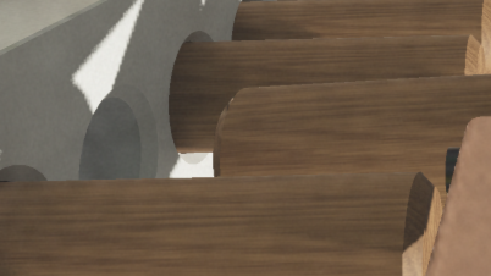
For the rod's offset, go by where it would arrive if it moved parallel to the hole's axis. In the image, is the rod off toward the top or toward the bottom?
Top

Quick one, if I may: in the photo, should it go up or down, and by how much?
Down, 1.1 mm

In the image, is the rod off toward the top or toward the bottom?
Top

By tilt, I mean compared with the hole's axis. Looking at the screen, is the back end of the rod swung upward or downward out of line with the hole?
upward

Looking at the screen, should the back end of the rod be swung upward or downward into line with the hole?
downward

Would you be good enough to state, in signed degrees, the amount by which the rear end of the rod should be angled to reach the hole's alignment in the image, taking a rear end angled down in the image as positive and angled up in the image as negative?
+2°
